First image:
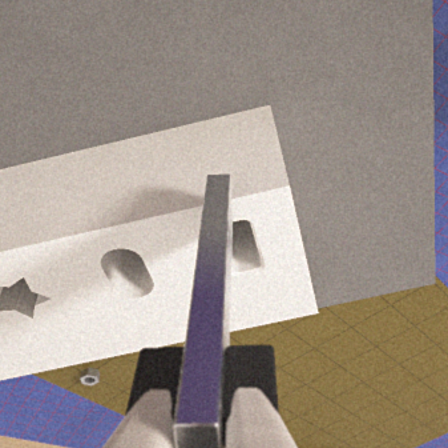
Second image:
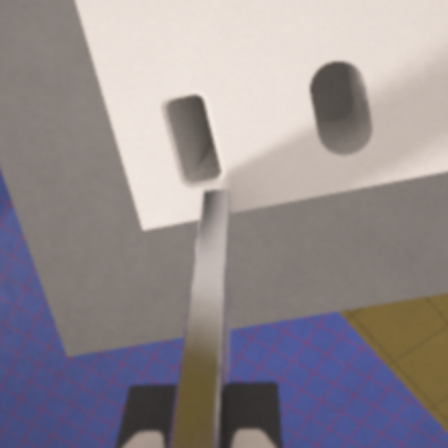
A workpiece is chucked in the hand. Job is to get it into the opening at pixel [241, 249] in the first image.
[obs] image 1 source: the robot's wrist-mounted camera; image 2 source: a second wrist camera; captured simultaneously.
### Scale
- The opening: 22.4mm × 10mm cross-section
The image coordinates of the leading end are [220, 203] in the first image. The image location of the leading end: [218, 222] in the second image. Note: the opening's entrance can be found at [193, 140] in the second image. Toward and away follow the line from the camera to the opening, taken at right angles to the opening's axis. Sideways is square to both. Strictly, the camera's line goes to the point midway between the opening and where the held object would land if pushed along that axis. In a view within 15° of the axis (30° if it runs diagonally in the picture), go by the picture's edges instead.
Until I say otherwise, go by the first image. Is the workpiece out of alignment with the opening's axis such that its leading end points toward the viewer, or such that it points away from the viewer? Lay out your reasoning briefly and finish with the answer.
Leading end at [220, 203]
50 mm back along its center line: [210, 326]
If it were straight, that would be at [229, 353]
The difference has a component of 25.4 px toward the viewer
At about 2.94 px/mm, that's 25.4 / 2.94 = 8.6 mm
Its tail end leans asin(8.6 / 50) = 10° that way, so its leading end points away from the viewer
Answer: away
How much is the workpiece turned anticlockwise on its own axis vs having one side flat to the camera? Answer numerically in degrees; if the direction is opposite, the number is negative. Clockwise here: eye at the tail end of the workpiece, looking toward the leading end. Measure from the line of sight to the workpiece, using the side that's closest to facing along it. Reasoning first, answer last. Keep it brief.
Across its leading end, its midline runs from [208, 203] to [231, 202]
Square to the camera, that would run from [208, 202] to [231, 204]
So it's rolled about 7° anticlockwise
Answer: 7
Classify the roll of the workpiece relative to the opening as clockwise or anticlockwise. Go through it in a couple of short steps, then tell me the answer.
Across its leading end, its midline runs from [208, 203] to [231, 202]
Matched to the opening, that would run from [209, 205] to [231, 200]
So it's rolled about 12° clockwise
Answer: clockwise
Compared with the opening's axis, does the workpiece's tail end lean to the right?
no
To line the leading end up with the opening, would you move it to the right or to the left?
right
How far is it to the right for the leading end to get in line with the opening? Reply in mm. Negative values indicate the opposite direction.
5.2
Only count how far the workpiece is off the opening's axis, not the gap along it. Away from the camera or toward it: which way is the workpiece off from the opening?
toward
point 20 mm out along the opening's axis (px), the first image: [246, 298]
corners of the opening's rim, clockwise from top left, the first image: [217, 227], [248, 220], [263, 269], [234, 275]
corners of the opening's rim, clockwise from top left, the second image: [163, 101], [201, 92], [223, 178], [185, 185]
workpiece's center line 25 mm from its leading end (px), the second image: [213, 278]
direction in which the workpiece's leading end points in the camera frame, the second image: [-0.01, -0.45, 0.89]
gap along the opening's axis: 1.9 mm
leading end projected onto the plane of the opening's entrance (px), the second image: [219, 219]
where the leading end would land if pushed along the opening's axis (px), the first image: [219, 198]
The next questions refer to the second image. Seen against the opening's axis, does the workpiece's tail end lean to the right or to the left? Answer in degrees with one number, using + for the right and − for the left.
8
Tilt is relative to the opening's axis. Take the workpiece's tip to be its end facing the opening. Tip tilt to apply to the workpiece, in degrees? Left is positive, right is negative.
-8°
